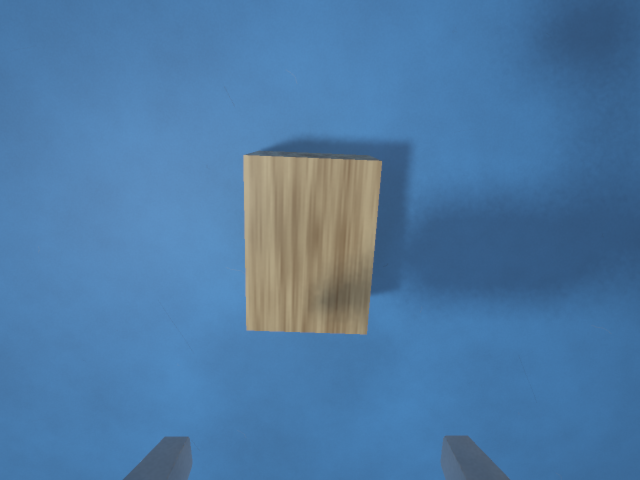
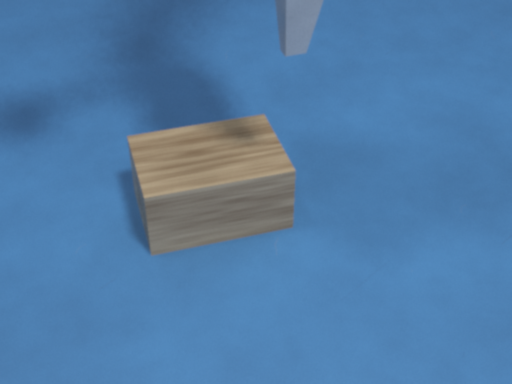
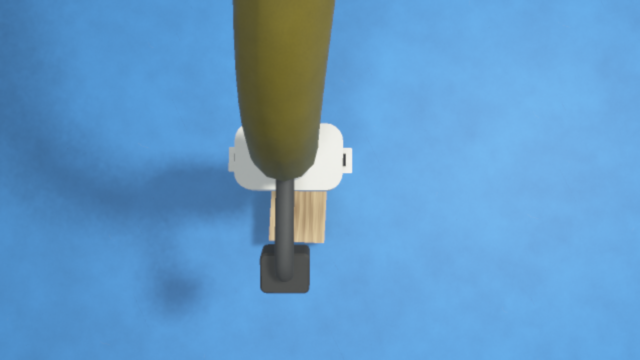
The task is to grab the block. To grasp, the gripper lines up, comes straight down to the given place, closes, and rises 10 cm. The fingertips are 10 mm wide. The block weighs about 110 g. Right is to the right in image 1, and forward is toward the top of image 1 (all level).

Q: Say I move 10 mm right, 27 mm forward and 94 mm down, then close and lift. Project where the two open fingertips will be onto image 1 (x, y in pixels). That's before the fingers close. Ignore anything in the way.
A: (269, 248) and (405, 248)

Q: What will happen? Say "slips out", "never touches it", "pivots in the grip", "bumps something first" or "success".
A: bumps something first

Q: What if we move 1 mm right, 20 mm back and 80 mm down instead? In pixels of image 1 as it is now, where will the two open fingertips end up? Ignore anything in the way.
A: (251, 347) and (387, 347)

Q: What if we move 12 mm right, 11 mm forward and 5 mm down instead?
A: (236, 404) and (483, 403)
